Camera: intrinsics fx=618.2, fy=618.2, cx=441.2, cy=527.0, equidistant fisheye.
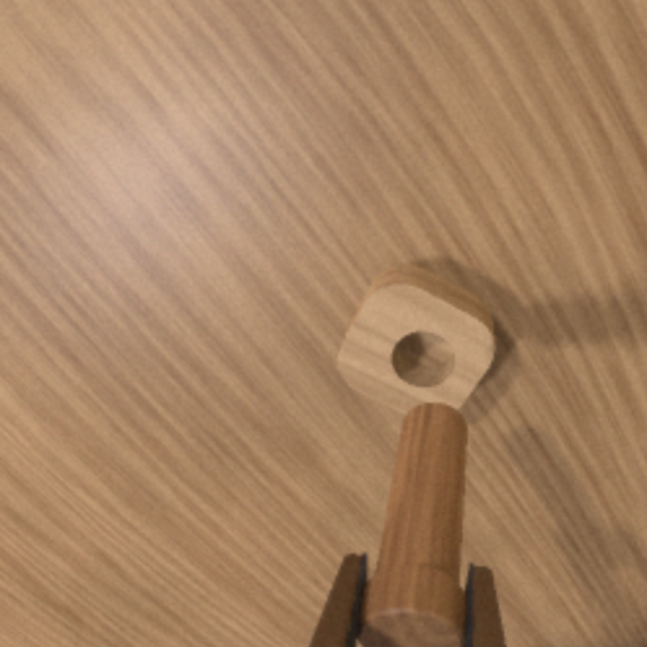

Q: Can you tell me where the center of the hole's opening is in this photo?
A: [423, 360]
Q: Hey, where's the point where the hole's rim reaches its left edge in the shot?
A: [391, 356]
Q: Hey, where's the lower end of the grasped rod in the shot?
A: [435, 427]
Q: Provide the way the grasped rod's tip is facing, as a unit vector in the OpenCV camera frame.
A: [0.06, -0.71, 0.70]
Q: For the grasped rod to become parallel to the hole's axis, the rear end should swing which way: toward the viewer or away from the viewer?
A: Toward
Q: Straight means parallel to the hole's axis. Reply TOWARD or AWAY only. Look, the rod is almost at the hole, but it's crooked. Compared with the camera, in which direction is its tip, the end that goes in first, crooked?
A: TOWARD
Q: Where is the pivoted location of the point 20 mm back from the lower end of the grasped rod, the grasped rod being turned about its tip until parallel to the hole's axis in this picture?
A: [428, 494]
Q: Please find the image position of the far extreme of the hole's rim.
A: [420, 387]
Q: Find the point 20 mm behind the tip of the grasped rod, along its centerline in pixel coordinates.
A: [426, 497]
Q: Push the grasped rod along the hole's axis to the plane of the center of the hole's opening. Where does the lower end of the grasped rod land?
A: [441, 362]
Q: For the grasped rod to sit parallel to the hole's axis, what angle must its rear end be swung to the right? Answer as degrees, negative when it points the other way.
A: 0.8
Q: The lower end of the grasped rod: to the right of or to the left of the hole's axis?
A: Right
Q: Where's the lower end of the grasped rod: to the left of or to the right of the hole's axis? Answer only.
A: Right
